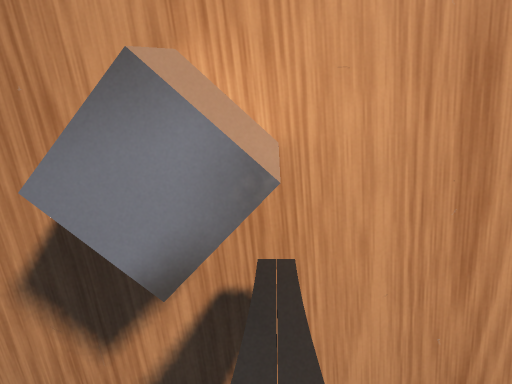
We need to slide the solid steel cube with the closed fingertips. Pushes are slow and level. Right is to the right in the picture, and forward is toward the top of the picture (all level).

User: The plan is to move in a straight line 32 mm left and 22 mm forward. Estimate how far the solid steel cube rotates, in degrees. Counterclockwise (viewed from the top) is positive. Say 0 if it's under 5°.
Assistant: -31

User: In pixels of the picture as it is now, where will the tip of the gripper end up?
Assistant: (166, 207)
